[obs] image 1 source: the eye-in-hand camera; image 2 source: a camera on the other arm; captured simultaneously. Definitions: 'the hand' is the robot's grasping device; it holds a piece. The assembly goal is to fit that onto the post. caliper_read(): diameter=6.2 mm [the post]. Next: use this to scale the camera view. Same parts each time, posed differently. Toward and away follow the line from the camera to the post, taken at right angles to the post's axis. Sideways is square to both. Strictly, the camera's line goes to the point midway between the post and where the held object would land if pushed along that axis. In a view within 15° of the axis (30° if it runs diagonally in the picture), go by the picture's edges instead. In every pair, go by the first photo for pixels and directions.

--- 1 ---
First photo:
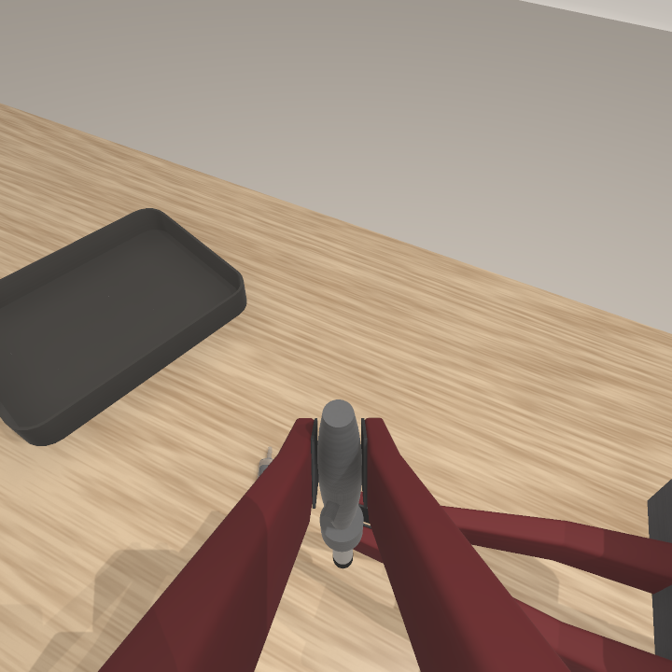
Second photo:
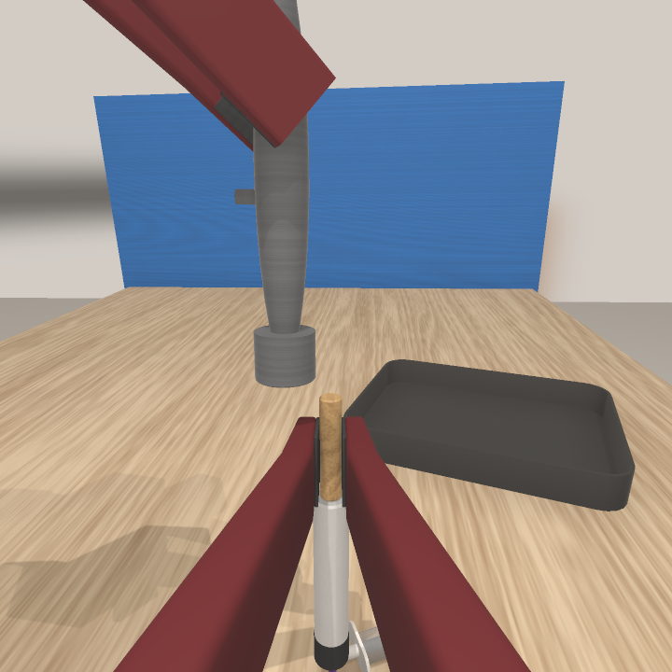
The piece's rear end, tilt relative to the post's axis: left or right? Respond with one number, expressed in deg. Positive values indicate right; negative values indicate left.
0

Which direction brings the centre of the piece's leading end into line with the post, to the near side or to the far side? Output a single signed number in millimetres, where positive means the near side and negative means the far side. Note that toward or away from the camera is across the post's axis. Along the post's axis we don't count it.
-12.2
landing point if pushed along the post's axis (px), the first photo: (342, 535)
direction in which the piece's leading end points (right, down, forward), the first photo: [0.02, 0.63, 0.77]

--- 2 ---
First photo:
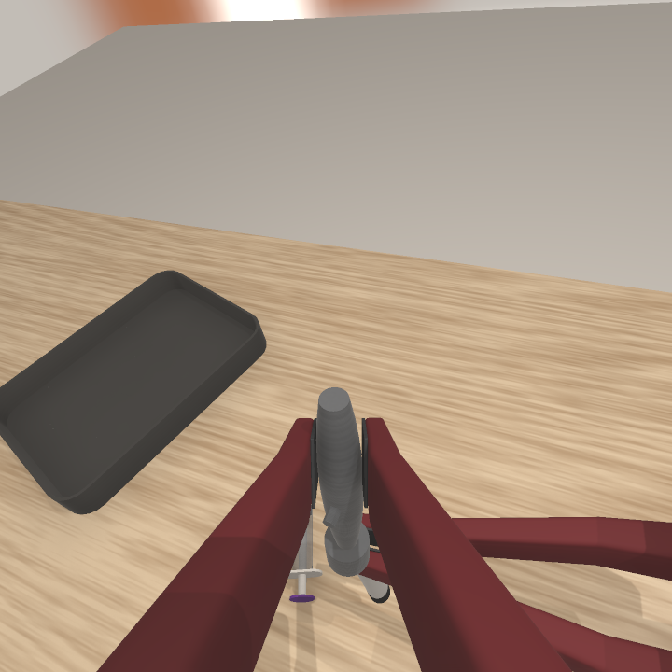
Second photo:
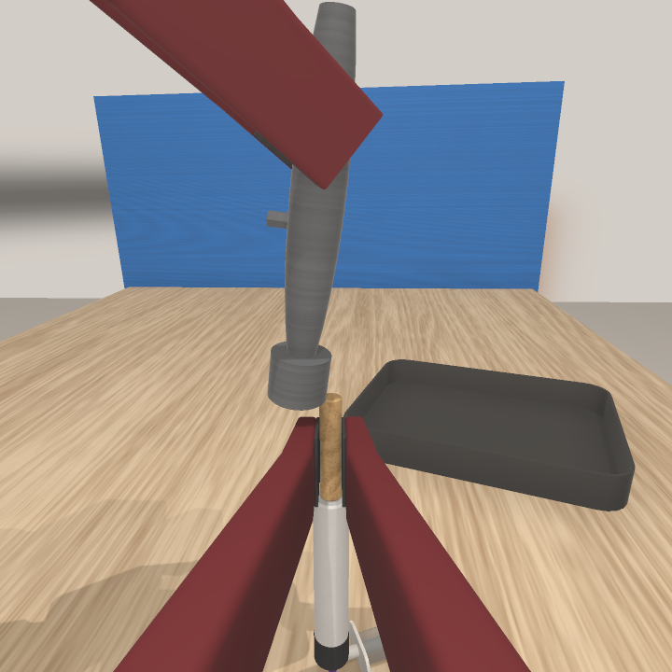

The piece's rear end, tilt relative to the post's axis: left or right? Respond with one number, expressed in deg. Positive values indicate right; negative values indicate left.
10

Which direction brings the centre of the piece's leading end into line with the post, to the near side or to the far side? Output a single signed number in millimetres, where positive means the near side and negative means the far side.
-8.3
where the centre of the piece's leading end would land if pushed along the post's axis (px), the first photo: (348, 555)
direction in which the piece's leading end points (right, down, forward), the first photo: [0.06, 0.74, 0.67]

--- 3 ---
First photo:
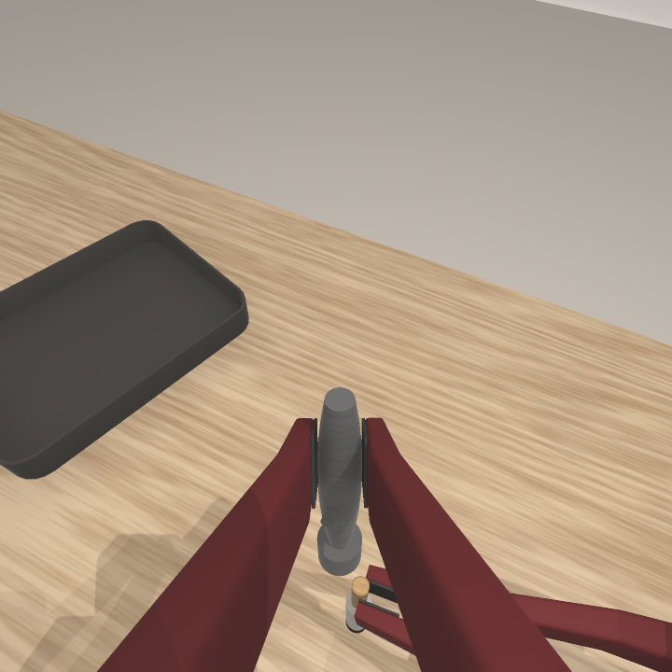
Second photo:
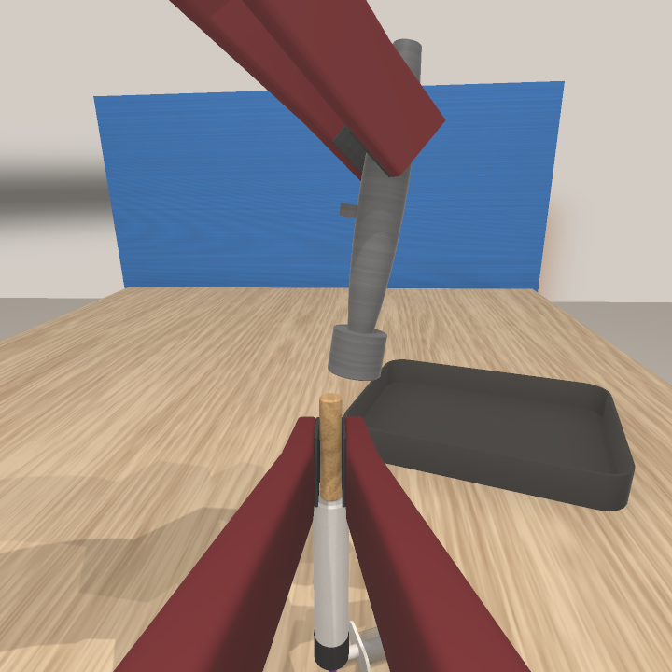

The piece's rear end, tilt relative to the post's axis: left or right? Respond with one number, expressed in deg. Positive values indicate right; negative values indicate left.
1

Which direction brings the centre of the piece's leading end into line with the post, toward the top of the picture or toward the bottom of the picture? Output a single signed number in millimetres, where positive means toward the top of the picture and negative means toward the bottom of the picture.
-9.5
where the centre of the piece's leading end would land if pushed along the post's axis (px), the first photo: (339, 556)
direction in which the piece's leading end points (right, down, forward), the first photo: [0.00, 0.74, 0.68]
